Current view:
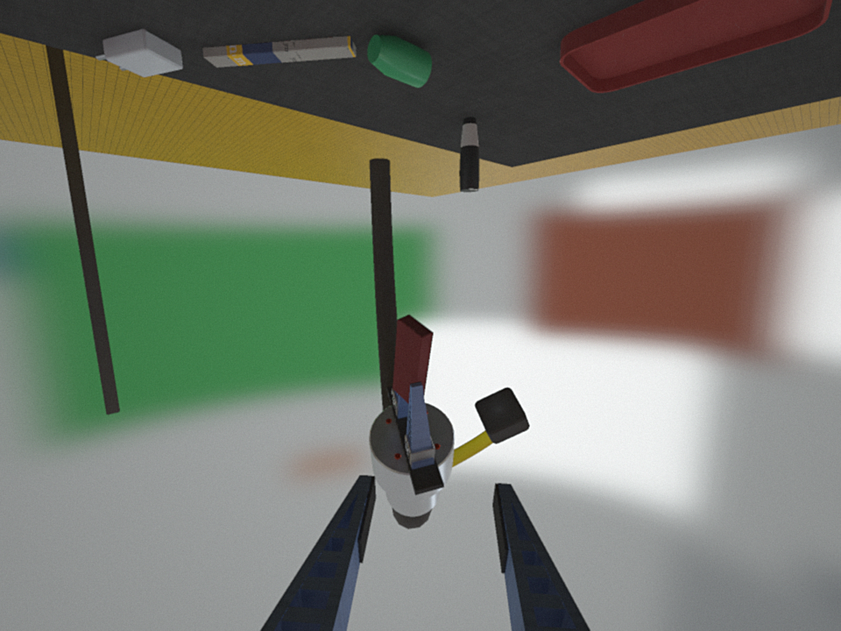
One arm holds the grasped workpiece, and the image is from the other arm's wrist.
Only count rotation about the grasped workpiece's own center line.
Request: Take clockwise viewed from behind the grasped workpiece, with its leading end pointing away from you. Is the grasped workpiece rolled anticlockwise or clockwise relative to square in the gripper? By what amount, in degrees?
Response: clockwise, 26.3 degrees
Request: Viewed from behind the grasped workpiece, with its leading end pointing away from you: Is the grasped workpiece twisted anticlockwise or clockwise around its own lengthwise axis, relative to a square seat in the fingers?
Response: clockwise
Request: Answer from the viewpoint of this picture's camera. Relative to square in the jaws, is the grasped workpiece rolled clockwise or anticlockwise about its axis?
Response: anticlockwise
